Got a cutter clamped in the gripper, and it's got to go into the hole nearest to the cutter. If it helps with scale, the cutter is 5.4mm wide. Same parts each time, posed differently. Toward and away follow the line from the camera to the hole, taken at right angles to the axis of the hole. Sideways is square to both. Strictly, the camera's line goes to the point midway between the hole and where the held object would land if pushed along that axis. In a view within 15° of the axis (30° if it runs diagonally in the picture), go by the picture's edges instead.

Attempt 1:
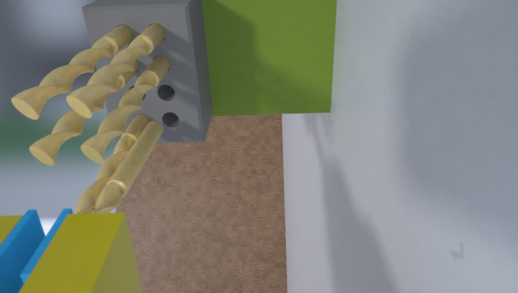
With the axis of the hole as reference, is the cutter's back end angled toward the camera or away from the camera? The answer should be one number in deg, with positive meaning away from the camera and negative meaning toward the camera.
1

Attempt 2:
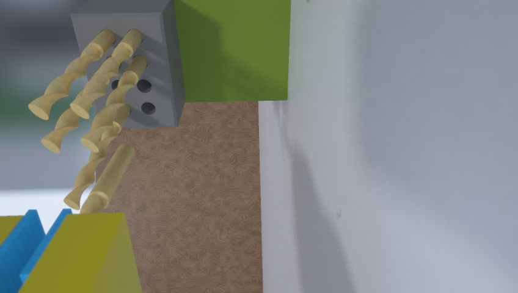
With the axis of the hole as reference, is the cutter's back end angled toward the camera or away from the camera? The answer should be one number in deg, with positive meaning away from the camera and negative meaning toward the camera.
-12
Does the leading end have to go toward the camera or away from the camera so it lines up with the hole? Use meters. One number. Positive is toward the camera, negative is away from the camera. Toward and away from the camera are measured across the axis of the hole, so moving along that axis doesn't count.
-0.002

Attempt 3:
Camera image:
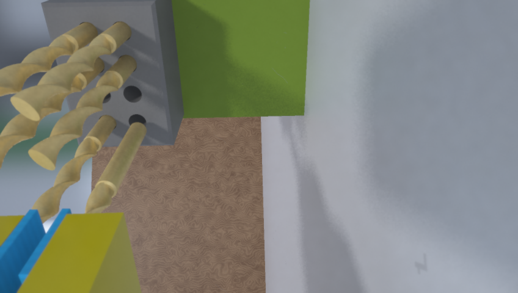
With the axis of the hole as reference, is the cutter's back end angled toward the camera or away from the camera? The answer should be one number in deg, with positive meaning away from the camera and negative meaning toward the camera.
0
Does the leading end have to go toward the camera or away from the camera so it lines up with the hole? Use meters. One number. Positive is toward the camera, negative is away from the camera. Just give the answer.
0.000
